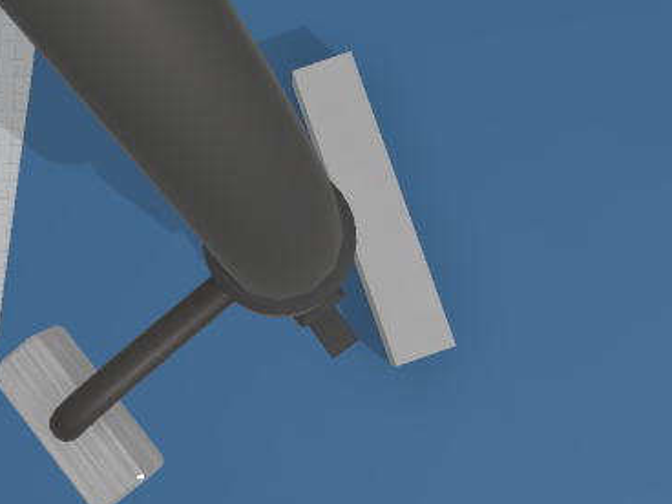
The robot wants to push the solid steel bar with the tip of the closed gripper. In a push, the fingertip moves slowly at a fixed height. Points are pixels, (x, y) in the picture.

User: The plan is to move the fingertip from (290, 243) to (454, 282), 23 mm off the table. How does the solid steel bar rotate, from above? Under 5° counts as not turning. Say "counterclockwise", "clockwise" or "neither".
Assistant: counterclockwise

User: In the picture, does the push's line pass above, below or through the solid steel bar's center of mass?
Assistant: Below it

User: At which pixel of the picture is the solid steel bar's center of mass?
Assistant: (371, 210)
